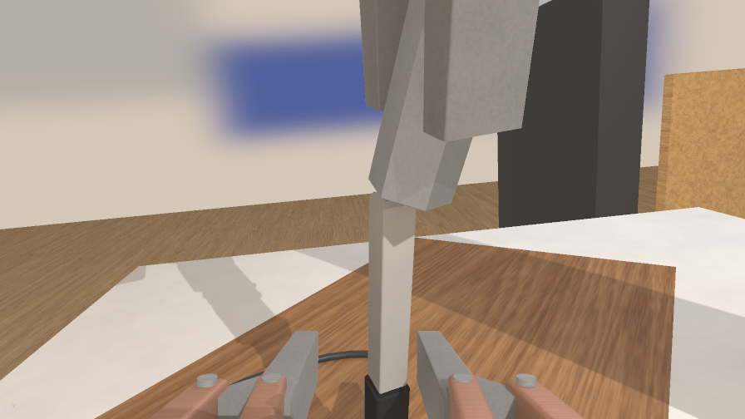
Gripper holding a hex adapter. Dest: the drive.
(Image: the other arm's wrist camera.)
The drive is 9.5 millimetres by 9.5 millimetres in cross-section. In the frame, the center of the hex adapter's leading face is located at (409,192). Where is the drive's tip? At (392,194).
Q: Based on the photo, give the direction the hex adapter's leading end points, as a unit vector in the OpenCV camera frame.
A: [-0.21, 0.88, 0.42]
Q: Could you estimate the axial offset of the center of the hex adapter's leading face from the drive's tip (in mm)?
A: 3 mm
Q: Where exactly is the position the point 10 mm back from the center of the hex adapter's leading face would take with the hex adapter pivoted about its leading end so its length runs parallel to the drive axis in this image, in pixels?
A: (410,152)
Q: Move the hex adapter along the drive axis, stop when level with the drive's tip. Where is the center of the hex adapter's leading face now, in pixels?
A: (408,203)
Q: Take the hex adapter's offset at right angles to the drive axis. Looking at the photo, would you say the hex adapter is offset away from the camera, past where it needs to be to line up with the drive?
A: No
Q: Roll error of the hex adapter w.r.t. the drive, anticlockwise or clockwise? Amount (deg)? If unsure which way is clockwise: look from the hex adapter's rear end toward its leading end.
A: anticlockwise, 22.6°
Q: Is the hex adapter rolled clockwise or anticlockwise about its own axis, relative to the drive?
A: anticlockwise
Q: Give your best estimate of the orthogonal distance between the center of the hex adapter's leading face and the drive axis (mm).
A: 7 mm
